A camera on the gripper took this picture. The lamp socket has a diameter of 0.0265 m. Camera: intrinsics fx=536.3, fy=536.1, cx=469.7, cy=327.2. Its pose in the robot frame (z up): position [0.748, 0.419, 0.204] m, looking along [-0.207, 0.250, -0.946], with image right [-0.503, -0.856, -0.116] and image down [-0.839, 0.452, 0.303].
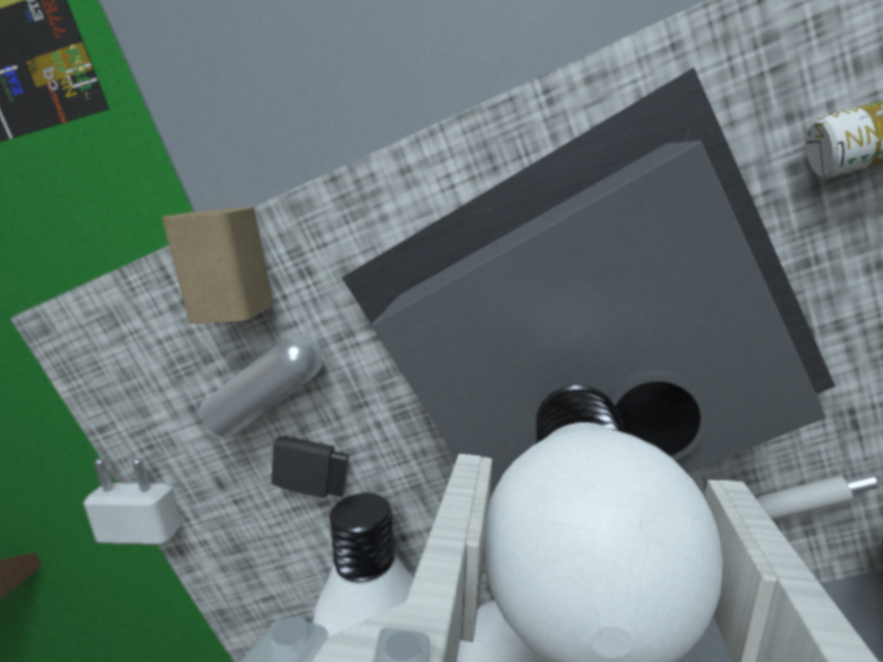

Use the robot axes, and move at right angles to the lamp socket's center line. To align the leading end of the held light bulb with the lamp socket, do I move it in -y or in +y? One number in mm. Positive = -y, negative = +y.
20.8

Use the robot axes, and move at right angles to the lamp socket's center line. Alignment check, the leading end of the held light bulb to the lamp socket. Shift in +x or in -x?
-x

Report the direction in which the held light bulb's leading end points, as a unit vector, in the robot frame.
[0.00, 0.00, -1.00]

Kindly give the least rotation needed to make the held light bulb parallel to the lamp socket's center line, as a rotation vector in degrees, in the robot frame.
[0, 0, 0]

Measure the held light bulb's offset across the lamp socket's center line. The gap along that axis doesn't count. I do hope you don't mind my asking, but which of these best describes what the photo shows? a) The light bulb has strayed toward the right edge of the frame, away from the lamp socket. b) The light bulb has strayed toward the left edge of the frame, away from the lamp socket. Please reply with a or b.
b

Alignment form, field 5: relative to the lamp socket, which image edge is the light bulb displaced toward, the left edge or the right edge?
Left edge

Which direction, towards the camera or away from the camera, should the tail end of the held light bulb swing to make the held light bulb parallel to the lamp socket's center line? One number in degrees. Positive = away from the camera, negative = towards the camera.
0
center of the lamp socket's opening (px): (655, 420)
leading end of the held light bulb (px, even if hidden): (577, 421)
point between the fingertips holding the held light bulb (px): (592, 510)
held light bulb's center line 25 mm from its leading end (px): (584, 465)
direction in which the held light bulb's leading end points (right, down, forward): [0.12, -0.30, 0.95]
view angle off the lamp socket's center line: 29°
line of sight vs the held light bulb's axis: 28°
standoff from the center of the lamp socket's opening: 1.5 mm
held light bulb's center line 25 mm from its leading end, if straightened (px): (584, 465)
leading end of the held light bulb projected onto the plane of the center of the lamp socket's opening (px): (576, 418)
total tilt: 0°
